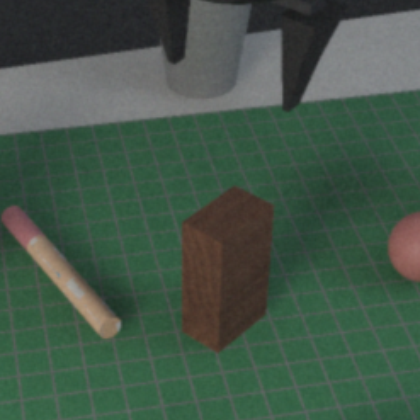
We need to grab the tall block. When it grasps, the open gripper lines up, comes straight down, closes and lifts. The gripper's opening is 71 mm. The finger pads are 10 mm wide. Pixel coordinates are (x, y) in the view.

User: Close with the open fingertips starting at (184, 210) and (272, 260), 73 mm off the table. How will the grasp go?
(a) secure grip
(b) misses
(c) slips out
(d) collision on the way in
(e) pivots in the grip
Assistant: a
